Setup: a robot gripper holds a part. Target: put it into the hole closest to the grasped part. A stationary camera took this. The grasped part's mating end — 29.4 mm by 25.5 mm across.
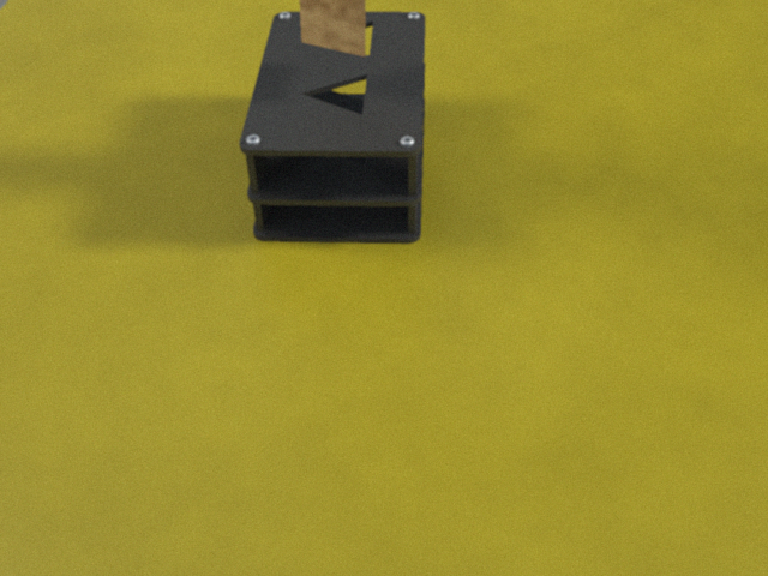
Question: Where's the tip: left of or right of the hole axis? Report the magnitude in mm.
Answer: Right, 1.4 mm

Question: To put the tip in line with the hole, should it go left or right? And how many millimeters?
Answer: Left, 1.4 mm

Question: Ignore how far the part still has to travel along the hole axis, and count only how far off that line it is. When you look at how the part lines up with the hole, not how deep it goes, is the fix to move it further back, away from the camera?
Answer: No

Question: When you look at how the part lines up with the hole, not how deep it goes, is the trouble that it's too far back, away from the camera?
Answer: Yes

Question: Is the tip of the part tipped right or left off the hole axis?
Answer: Left

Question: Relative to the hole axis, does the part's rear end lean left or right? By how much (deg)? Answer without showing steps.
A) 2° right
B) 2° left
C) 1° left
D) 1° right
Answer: A

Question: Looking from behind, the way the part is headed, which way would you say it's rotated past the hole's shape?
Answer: Counterclockwise.

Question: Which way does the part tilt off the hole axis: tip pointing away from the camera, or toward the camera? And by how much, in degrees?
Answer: Toward, 5°

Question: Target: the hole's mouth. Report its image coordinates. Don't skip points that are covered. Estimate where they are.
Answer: (343, 93)

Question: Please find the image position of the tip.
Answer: (343, 41)

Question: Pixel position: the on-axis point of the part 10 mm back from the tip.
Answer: (343, 17)

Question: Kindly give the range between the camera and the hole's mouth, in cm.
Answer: 39.5 cm

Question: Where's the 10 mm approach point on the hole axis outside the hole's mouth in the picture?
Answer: (342, 72)

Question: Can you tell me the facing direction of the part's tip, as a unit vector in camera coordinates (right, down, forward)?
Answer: [0.00, 0.79, 0.62]

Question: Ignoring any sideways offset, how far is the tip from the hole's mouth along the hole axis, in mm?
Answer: 19.5 mm

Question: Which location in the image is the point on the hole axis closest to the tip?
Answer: (340, 51)

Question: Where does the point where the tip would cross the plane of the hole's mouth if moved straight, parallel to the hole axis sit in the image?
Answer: (346, 83)
